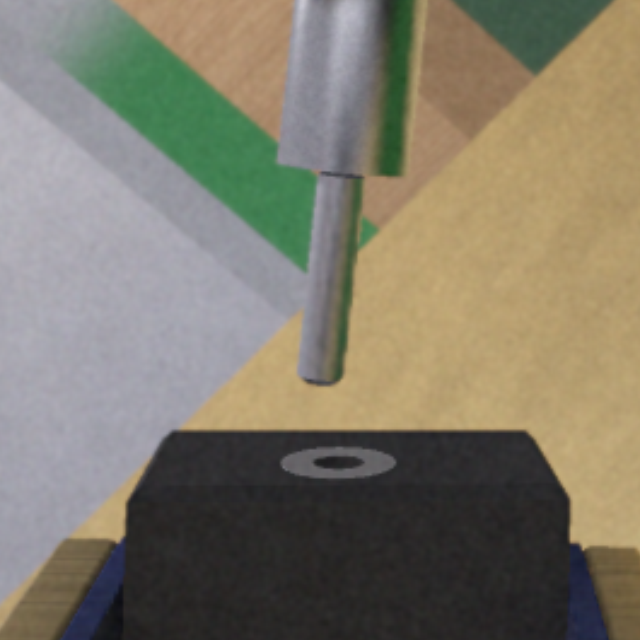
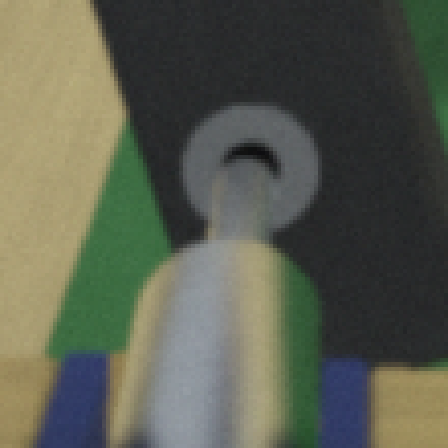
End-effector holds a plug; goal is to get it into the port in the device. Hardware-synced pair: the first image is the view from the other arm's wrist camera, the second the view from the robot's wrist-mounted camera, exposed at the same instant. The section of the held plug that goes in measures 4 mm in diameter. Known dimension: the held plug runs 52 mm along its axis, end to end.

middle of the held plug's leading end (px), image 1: [319, 382]
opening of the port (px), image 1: [338, 462]
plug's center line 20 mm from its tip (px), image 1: [345, 145]
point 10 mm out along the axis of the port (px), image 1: [341, 343]
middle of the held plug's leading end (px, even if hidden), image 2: [245, 181]
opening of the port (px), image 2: [250, 169]
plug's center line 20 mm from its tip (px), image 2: [227, 342]
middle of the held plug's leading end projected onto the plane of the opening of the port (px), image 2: [250, 145]
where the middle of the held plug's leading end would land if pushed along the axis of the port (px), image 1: [318, 461]
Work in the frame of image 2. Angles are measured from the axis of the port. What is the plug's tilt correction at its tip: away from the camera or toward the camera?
The tip needs 5° away from the camera.
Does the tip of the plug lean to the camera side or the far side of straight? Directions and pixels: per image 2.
It leans to the camera side, by 5°.
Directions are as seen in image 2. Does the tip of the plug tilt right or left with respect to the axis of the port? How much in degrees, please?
1° left
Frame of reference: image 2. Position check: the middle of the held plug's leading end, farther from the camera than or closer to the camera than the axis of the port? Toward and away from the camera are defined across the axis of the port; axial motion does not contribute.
closer
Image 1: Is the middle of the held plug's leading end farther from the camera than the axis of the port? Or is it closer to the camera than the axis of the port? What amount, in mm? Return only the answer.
0.5 mm farther
